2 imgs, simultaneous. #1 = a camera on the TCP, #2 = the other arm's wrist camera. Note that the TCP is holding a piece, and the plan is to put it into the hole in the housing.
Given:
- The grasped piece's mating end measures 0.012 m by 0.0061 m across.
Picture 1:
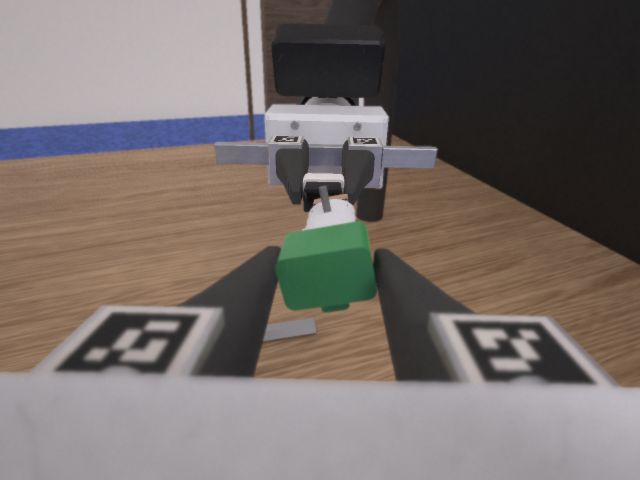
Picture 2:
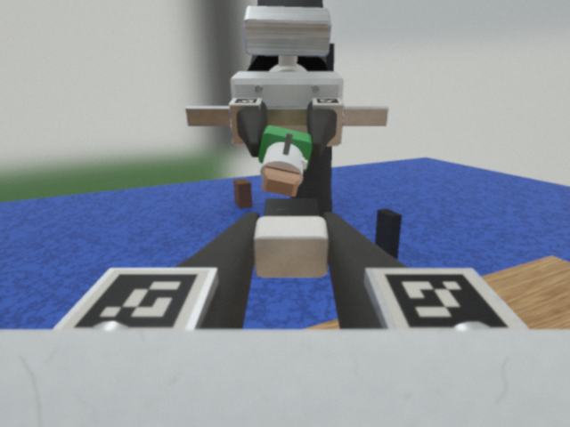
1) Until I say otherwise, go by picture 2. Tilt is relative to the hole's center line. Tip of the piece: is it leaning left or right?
Left.
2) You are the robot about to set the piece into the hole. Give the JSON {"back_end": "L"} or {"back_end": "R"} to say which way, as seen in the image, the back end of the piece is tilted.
{"back_end": "R"}
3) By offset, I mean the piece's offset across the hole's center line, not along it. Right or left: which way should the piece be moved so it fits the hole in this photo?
right
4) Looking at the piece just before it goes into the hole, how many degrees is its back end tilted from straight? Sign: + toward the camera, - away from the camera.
-2°
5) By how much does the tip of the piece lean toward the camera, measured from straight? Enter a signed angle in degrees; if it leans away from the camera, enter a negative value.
2°
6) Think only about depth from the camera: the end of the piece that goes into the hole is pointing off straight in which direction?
Toward the camera
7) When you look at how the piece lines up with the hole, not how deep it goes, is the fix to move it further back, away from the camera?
Yes
